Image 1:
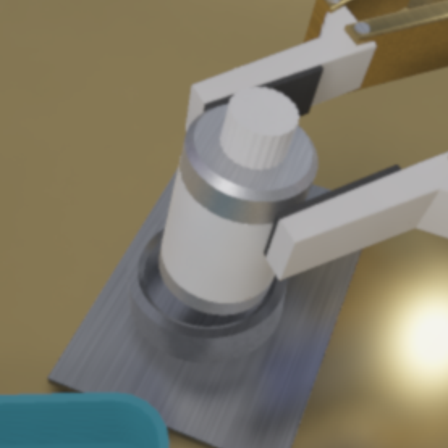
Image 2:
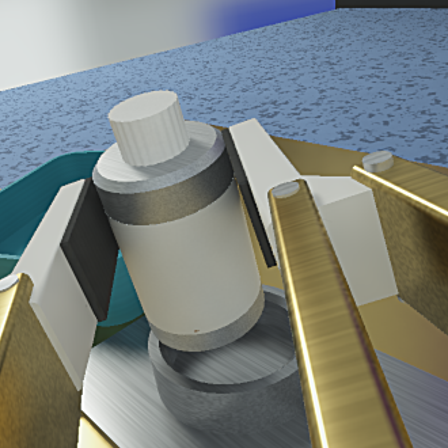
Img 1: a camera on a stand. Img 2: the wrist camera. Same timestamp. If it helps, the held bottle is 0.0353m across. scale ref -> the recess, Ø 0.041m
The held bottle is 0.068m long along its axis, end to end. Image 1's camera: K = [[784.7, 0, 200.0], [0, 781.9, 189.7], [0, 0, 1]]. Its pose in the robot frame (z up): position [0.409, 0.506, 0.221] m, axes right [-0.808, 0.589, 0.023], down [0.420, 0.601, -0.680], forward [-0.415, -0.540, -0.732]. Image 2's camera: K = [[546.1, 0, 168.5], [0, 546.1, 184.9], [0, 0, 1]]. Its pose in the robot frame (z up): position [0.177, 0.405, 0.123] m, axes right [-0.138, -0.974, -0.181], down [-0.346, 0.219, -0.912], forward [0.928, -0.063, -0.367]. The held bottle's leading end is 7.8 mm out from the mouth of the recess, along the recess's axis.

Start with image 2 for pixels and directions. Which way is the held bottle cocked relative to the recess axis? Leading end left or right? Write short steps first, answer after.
Leading end at [207, 310]
50 mm back along its center line: [162, 168]
If it were straight, that would be at [178, 155]
The difference has a component of 17.1 px left
At about 3.8 px/mm, that's 17.1 / 3.8 = 4.5 mm
Its upper end leans asin(4.5 / 50) = 5° that way, so its leading end points right
=> Right
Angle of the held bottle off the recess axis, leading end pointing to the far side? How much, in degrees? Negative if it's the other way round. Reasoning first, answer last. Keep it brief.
If it were straight, the held bottle would be seen about 55° from end-on
It's seen about 49° from end-on
Its upper end leans 55 - 49 = 6° to the near side, so its leading end points to the far side
=> 6
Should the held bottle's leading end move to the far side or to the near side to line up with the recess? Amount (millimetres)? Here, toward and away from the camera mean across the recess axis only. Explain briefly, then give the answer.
Image 2: leading end at [207, 310], recess at [231, 330]
Image 1: leading end at [214, 269], recess at [207, 269]
Let g be the gap along the axis, d the offset away from image 2's camera, and s the offset to the right in image 2
s ≈ -6.1 mm
In image 2 it looks 6.8 mm out along the axis: 0.8 g + 0.61 d + 0.01 s = 6.8
In image 1 it looks 0.1 mm out along the axis: 0.6 g - 0.42 d + 0.68 s = 0.1
Solving: g = 7.8 mm, d = 1.0 mm
=> 1.0 mm to the near side
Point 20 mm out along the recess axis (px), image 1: [209, 229]
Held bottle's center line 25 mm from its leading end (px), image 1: [230, 219]
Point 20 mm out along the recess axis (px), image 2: [221, 274]
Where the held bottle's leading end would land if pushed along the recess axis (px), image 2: [211, 331]
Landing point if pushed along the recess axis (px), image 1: [213, 284]
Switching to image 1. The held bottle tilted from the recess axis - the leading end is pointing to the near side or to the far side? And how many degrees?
1 deg to the far side
